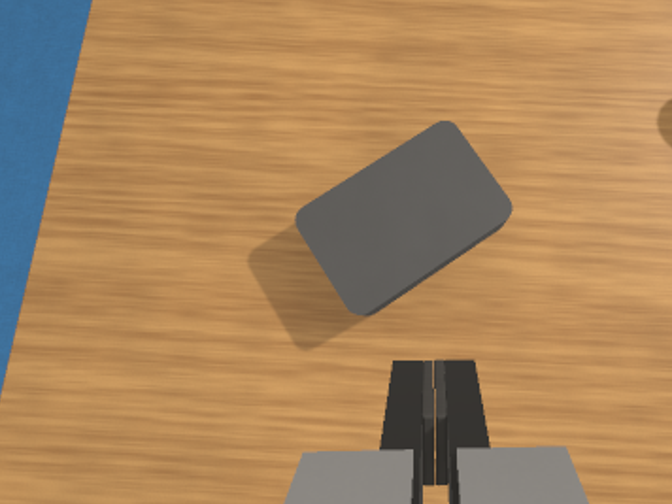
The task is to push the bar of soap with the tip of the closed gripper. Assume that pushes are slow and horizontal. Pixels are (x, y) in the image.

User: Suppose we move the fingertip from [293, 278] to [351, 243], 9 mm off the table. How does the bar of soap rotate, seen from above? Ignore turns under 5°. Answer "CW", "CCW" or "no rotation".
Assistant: no rotation
